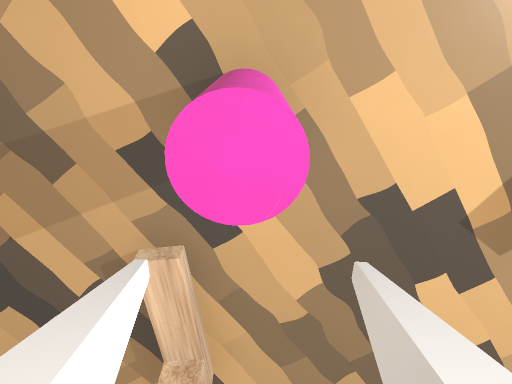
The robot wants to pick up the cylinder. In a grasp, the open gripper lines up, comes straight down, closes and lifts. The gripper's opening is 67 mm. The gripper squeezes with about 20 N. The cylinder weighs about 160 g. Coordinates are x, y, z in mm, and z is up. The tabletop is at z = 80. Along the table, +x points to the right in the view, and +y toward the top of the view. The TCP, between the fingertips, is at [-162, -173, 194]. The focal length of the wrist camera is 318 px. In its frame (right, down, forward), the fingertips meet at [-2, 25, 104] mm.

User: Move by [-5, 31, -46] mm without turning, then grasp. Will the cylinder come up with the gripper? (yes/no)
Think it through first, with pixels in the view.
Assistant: Open fingertips: [158, 137] and [318, 139]
Their height above the table: 69 mm
Way in: clear.
The fingers overlap it by 28 mm from their tips.
Width at the pads: 48 mm
Once gripped, the pads press on it head-on.
Weight: about 160 g
Center of mass: [242, 129], 1 mm horizontally from the middle of where it's gripped
The pads can hold that.
Answer: yes

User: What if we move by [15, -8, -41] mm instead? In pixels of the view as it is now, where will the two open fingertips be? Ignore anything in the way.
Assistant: [212, 225] and [359, 226]

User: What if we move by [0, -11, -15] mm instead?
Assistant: [164, 267] and [338, 269]

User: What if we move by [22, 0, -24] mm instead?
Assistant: [223, 229] and [391, 231]

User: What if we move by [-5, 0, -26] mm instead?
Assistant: [154, 227] and [321, 229]
